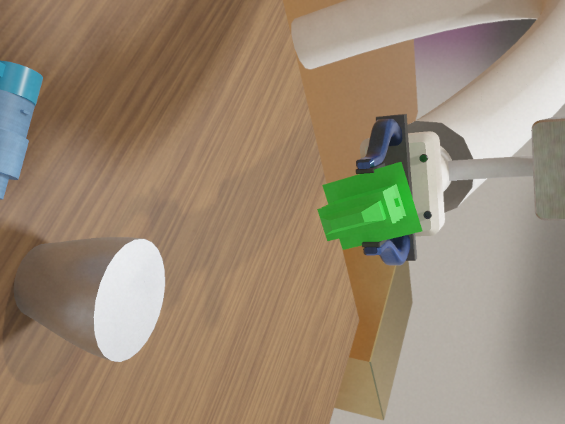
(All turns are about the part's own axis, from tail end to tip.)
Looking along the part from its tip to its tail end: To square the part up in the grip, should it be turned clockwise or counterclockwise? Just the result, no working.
clockwise
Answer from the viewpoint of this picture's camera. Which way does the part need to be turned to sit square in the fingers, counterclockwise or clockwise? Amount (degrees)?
clockwise, 13°
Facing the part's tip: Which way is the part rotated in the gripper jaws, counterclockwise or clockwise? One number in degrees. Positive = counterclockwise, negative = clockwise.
+13
